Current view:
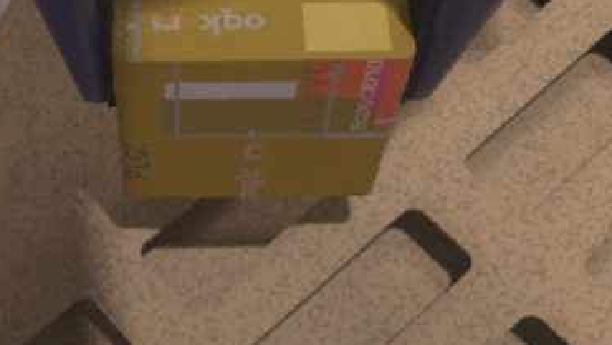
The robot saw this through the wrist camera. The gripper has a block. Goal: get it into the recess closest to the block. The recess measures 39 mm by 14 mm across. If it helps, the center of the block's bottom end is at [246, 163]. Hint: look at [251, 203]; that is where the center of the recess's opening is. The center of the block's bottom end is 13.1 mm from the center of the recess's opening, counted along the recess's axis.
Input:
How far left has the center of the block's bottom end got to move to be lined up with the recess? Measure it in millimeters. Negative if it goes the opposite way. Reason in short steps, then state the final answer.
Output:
Lower end at [246, 163], recess at [251, 203]
Gap along the axis ≈ 13.1 mm
Pushed straight in, it lands at [246, 197]
Its miss has a component of 5.1 px left
Scale that way ≈ 6.11 px/mm
Offset = 5.1 / 6.11 = 0.8 mm
So: -0.8

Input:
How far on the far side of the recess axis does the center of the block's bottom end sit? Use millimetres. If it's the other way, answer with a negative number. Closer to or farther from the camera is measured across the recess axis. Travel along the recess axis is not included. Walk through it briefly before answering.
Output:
Lower end at [246, 163], recess at [251, 203]
Gap along the axis ≈ 13.1 mm
Pushed straight in, it lands at [246, 197]
Its miss has a component of 5.8 px to the far side
Scale that way ≈ 5.56 px/mm
Offset = 5.8 / 5.56 = 1.0 mm
So: 1.0

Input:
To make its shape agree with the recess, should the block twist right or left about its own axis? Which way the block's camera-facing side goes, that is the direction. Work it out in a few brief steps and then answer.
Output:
Across its lower end, its midline runs from [124, 164] to [369, 162]
Matched to the recess, that would run from [153, 232] to [332, 99]
So it's rolled about 41° left
So: right

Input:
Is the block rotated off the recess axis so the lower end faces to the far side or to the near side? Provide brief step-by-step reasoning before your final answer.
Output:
Lower end at [246, 163]
30 mm back along its center line: [260, 30]
If it were straight, that would be at [246, 60]
The difference has a component of 31.3 px to the far side
At about 6.81 px/mm, that's 31.3 / 6.81 = 4.6 mm
Its rear end leans asin(4.6 / 30) = 9° that way, so its lower end points to the near side
So: near side

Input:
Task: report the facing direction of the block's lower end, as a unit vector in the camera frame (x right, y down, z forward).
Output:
[0.03, 0.50, 0.86]

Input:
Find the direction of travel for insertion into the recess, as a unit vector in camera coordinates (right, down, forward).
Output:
[0.10, 0.37, 0.93]
